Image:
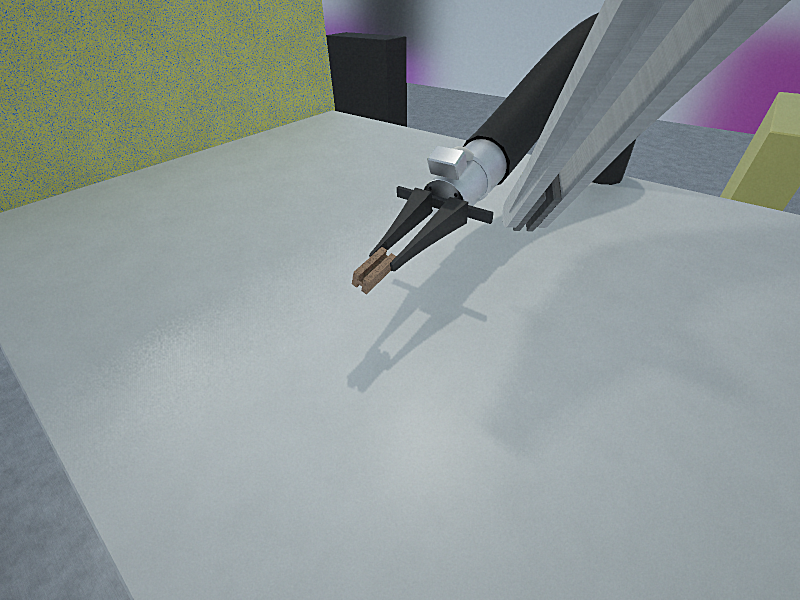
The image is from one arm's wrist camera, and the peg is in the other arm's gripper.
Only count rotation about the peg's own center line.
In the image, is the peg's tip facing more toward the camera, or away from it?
toward
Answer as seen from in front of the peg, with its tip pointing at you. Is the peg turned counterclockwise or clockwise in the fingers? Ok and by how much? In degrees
17° clockwise
